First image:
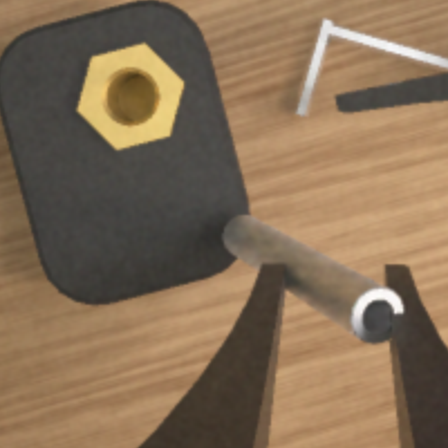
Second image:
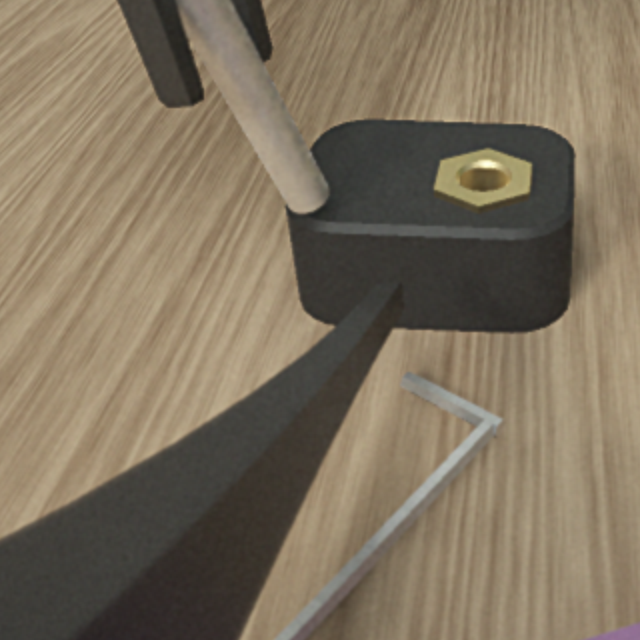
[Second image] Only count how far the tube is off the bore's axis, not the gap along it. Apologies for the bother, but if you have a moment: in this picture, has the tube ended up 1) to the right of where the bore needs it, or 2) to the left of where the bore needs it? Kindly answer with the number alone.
2

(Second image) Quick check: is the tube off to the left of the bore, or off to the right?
It's off to the left.

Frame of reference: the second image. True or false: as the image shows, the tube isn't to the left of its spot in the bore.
False

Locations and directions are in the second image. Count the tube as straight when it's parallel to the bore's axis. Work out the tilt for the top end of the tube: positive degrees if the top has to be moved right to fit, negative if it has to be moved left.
+13°

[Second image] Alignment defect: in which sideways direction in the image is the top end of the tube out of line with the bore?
Left

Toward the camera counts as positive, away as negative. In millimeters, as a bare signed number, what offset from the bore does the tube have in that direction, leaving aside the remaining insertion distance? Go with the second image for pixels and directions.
7.2

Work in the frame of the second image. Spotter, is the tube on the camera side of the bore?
Yes

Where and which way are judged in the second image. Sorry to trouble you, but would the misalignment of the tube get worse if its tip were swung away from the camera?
Yes

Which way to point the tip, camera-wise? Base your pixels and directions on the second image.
Toward the camera.
